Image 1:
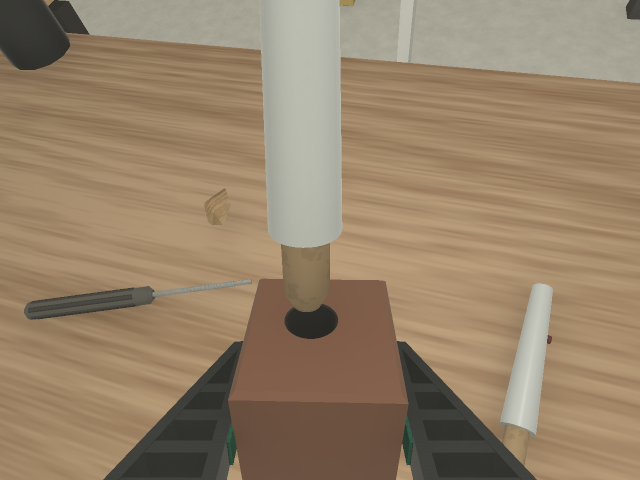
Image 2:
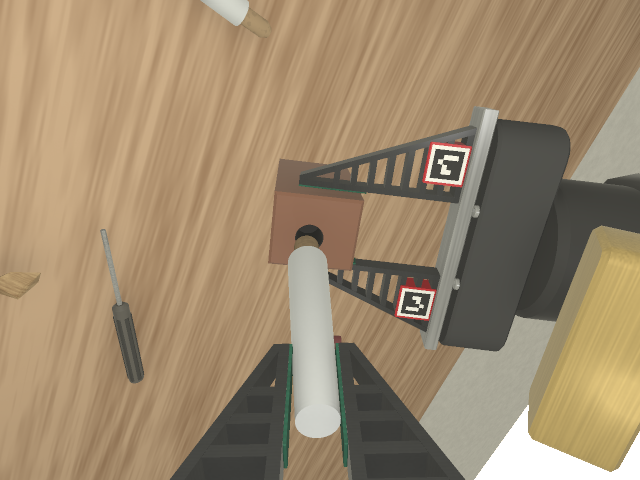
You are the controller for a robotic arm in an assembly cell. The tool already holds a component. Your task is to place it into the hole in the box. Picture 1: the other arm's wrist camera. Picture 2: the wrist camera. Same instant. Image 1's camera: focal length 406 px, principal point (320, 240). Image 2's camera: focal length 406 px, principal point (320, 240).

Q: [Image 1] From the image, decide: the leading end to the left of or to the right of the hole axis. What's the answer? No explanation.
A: Left
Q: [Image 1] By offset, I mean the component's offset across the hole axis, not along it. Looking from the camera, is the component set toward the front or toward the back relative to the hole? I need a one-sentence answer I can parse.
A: It is set toward the back.
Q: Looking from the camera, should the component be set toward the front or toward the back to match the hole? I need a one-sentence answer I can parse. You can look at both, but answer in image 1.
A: It should be set toward the front.
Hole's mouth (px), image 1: (311, 319)
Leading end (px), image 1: (307, 302)
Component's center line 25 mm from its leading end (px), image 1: (304, 200)
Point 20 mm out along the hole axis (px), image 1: (309, 242)
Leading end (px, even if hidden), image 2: (306, 243)
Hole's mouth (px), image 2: (309, 237)
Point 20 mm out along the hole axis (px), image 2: (311, 258)
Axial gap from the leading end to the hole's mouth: 3.7 mm
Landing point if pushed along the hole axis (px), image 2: (305, 239)
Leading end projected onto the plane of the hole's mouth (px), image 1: (307, 315)
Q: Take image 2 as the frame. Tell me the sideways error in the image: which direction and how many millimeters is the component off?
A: Left, 1.5 mm
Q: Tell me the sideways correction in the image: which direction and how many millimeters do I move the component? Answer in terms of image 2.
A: Right, 1.5 mm
